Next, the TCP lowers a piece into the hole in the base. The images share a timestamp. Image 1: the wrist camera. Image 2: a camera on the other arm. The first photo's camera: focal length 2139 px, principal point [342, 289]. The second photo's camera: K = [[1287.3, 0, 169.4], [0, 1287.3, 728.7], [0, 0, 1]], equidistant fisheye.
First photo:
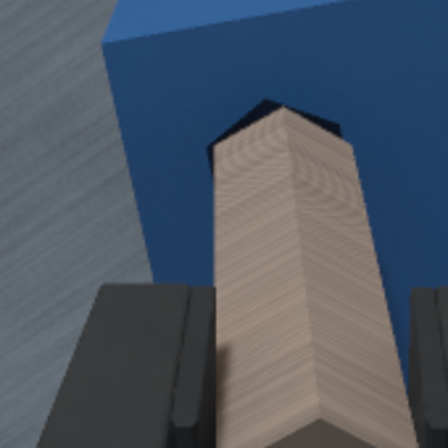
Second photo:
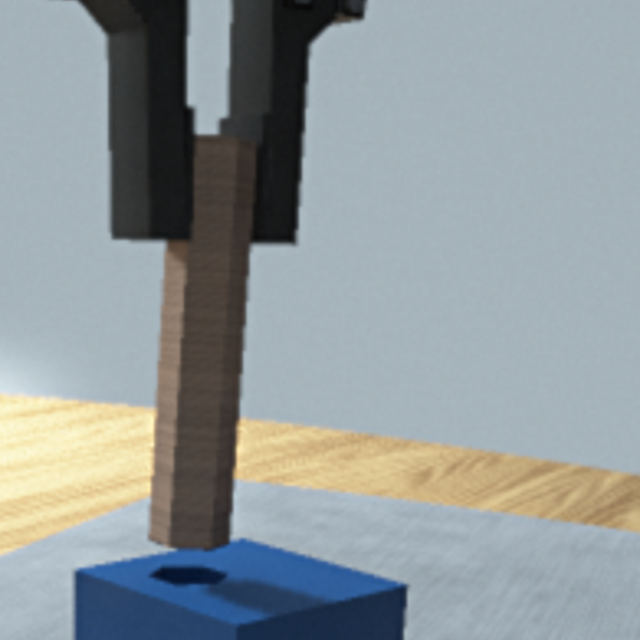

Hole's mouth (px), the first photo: [280, 172]
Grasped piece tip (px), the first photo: [283, 182]
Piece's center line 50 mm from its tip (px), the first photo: [298, 331]
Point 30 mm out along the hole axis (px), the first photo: [275, 253]
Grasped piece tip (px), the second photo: [189, 542]
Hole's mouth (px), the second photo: [188, 575]
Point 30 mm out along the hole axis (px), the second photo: [192, 446]
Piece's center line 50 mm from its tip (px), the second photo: [203, 324]
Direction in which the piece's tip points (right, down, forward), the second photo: [-0.06, 0.94, 0.34]
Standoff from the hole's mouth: 7.4 mm
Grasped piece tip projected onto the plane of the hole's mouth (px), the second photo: [188, 573]
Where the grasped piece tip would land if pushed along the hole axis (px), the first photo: [284, 163]
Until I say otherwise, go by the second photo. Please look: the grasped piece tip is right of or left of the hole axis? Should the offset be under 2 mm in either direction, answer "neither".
neither
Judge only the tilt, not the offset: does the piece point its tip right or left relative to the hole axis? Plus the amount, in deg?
Left, 2°
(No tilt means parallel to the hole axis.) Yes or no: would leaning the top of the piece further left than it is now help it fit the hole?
yes
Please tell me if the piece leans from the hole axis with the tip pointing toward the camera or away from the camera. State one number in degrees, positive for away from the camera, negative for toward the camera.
-2
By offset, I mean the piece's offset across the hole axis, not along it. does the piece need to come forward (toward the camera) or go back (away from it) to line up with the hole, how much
forward, 1.2 mm
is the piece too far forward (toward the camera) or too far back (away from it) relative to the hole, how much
too far back, 1.2 mm
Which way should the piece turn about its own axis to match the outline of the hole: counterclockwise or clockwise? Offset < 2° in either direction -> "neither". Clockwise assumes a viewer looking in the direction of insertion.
Counterclockwise
